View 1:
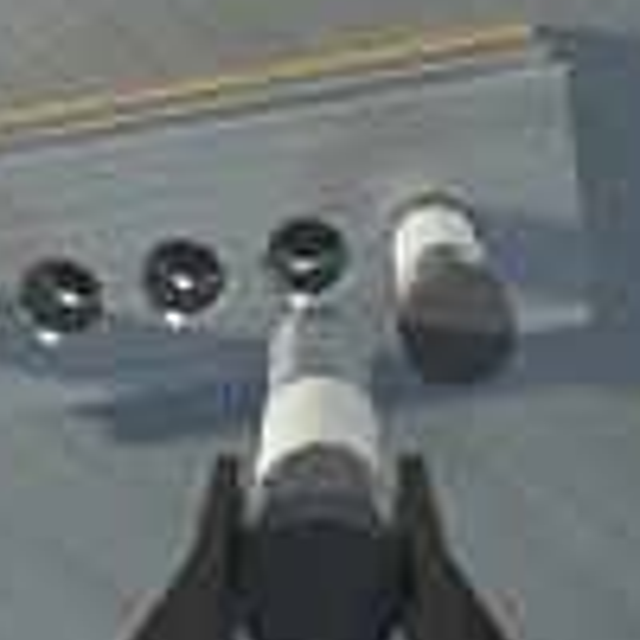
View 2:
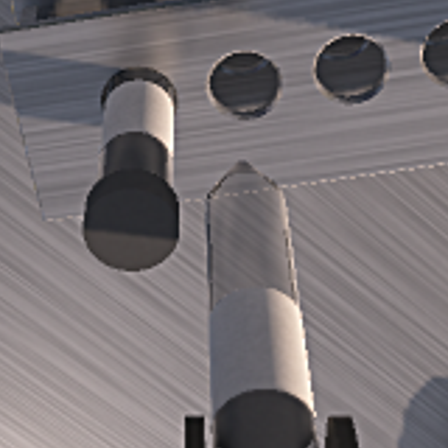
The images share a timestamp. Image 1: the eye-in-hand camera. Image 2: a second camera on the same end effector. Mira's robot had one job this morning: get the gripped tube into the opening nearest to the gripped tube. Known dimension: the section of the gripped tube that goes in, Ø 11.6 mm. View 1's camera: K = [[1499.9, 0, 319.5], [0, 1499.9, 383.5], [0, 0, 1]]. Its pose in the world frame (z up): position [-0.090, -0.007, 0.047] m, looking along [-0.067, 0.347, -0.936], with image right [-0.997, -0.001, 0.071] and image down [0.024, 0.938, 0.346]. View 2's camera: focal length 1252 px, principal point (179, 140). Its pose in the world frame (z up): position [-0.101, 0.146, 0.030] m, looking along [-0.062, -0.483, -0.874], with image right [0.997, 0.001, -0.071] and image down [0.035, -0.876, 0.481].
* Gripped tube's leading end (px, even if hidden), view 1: (320, 328)
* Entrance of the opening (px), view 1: (308, 259)
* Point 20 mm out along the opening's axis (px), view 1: (307, 302)
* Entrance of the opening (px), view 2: (244, 85)
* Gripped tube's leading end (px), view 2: (242, 169)
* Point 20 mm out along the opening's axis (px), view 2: (250, 140)
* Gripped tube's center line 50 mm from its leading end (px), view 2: (261, 396)
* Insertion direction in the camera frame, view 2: [0.00, -0.47, 0.88]
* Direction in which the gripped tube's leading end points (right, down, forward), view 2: [0.00, -0.51, 0.86]
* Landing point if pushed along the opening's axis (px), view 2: (234, 83)
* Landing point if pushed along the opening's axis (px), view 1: (319, 262)

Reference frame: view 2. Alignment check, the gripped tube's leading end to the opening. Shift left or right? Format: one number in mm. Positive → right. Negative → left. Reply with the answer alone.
2

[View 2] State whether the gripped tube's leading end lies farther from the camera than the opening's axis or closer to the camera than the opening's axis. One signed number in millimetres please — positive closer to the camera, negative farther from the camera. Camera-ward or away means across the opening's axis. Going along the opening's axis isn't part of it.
1

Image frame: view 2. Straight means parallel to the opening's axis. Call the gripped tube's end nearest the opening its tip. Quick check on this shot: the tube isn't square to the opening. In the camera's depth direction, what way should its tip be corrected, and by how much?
Away from the camera, 2°

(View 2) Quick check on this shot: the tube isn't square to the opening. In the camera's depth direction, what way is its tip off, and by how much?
Toward the camera, 2°

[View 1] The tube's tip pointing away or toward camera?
away

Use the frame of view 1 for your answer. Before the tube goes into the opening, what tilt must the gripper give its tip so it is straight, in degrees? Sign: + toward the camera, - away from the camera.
+2°
